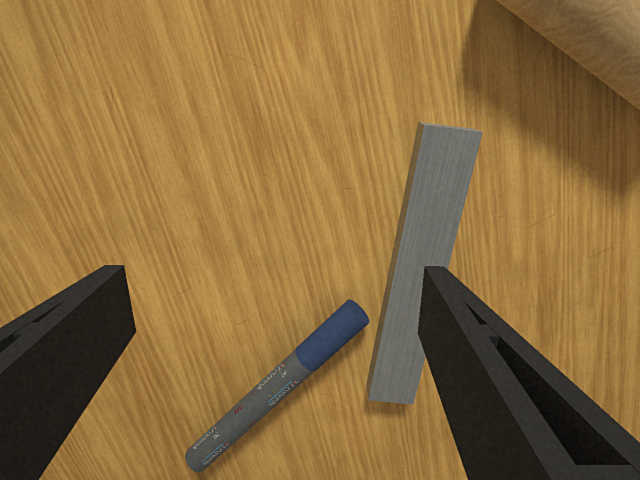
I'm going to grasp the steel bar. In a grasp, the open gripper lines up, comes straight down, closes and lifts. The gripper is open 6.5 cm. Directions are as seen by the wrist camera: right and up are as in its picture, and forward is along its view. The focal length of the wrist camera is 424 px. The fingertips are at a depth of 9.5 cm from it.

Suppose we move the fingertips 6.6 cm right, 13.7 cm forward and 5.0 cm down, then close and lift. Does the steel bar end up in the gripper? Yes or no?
Yes

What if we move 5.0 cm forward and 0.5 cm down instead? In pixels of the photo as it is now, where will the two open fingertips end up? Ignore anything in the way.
(196, 292) and (385, 293)

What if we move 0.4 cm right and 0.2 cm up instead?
(150, 288) and (440, 289)

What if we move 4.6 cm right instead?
(334, 299) and (624, 300)

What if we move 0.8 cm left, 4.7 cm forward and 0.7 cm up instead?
(169, 257) and (364, 258)

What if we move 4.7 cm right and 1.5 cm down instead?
(338, 365) and (628, 366)

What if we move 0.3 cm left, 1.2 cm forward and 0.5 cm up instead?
(139, 273) and (396, 274)

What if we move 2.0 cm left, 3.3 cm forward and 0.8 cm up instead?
(113, 257) and (329, 258)
